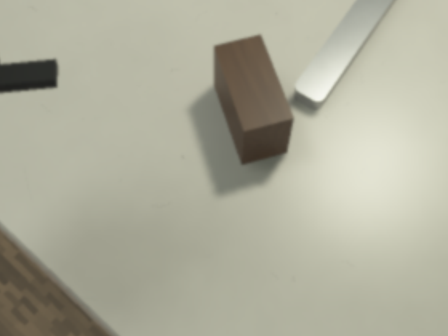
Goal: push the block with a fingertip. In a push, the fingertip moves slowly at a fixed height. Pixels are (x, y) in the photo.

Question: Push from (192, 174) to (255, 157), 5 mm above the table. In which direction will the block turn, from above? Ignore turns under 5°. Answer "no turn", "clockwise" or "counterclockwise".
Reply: counterclockwise
